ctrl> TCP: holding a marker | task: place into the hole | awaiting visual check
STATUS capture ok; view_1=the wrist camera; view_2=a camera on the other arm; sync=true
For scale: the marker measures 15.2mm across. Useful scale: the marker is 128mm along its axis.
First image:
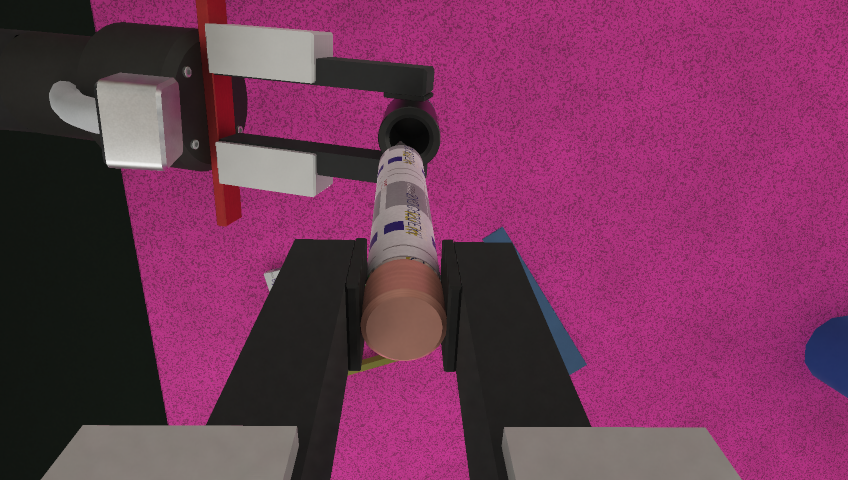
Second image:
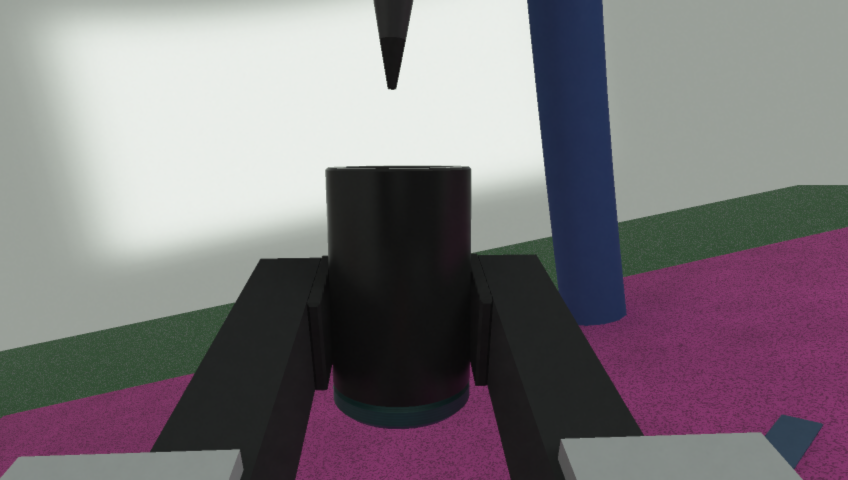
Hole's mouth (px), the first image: x=409, y=138
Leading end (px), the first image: x=400, y=143
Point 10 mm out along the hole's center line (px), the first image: x=408, y=144
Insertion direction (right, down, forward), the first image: [-0.01, -0.39, 0.92]
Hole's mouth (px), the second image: x=398, y=166
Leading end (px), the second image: x=392, y=89
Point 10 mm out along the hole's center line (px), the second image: x=398, y=111
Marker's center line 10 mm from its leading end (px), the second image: x=392, y=29
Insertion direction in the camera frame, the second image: [0.01, 0.99, 0.17]
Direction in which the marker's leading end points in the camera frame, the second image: [-0.02, 0.99, 0.13]
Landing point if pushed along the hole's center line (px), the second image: x=393, y=167
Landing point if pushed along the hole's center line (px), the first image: x=401, y=136
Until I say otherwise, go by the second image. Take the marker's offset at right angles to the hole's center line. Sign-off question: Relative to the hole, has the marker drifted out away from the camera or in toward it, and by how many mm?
In toward the camera, 3.4 mm
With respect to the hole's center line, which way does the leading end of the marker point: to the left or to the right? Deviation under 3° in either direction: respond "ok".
ok
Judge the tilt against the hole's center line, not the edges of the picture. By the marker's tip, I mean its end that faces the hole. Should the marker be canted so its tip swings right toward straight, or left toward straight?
Right
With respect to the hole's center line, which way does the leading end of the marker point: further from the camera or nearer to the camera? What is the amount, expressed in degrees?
Nearer, 2°
